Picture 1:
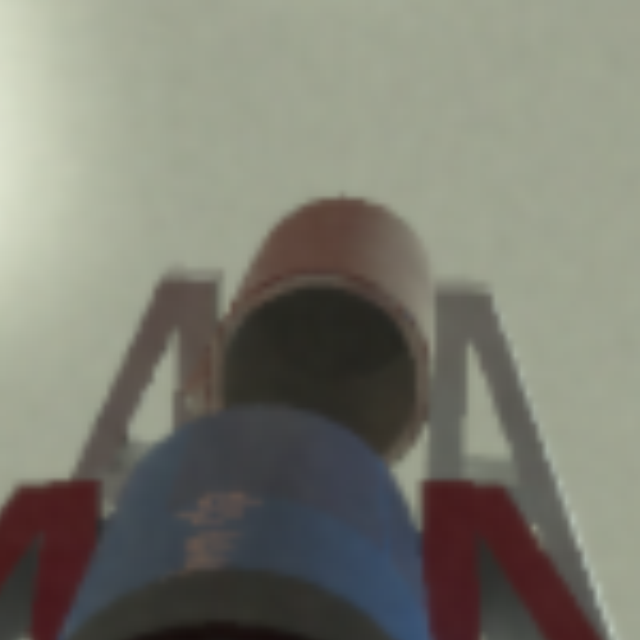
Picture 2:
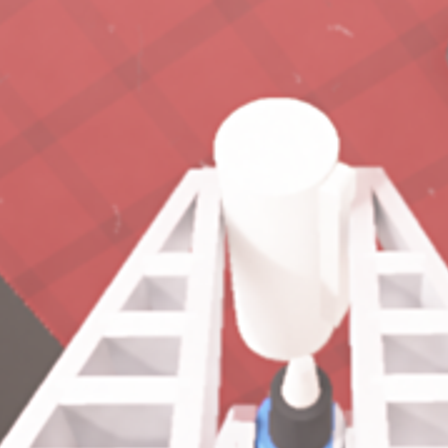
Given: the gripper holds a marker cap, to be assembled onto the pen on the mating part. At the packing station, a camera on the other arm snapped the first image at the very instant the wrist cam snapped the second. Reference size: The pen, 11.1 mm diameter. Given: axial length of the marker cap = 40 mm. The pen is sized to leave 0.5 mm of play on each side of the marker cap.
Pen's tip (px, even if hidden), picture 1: [275, 459]
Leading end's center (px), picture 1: [319, 383]
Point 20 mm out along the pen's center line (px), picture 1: [283, 398]
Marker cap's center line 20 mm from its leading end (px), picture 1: [331, 331]
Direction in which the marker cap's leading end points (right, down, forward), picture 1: [-0.03, 0.18, -0.98]
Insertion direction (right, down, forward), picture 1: [0.00, 0.17, -0.99]
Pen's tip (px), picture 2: [302, 362]
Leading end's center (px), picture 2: [286, 316]
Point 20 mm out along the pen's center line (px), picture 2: [304, 295]
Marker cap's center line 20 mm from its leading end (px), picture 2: [282, 241]
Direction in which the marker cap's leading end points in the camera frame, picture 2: [0.02, 0.65, 0.76]
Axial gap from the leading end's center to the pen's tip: 8.2 mm
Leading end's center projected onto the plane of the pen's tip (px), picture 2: [286, 343]
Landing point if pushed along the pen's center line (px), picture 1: [317, 407]
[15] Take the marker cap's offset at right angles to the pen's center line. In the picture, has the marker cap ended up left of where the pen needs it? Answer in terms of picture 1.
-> No
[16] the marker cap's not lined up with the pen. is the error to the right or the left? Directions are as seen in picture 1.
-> to the right
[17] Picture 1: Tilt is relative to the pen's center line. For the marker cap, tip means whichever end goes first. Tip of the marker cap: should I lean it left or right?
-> Right.
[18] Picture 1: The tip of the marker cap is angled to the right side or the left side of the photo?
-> It is angled to the left side.
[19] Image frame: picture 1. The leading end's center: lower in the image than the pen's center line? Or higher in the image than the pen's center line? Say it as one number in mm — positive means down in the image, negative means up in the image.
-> -3.1
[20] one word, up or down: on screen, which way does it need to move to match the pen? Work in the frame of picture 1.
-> down
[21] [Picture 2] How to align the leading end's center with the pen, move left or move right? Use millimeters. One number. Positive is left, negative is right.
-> -2.4
